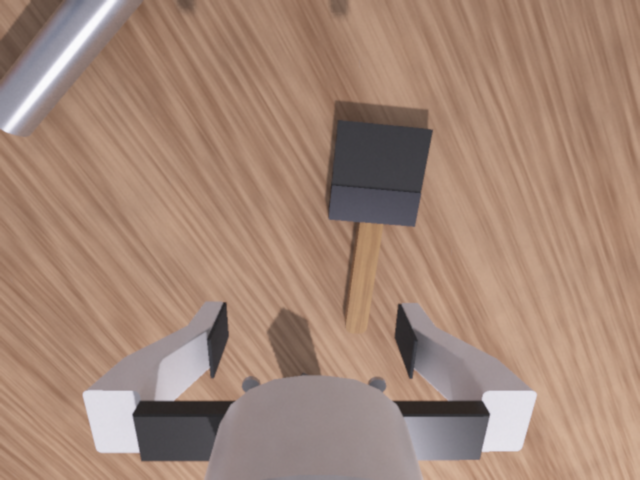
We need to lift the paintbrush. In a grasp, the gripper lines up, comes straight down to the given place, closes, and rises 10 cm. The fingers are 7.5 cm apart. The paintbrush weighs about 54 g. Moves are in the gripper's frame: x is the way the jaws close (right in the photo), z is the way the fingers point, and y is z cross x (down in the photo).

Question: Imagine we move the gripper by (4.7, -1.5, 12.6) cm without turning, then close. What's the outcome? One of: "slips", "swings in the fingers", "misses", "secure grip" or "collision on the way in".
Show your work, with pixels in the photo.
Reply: Open fingertips: (325, 211) and (423, 212)
Their height above the table: 0.8 cm
Way in: clear.
The fingers overlap it by 0.5 cm from their tips.
Width at the pads: 6.6 cm
Once gripped, the pads press on it head-on.
Weight: about 54 g
Center of mass: (372, 210), 0.2 cm horizontally from the middle of where it's gripped
The pads can hold that.
Answer: secure grip
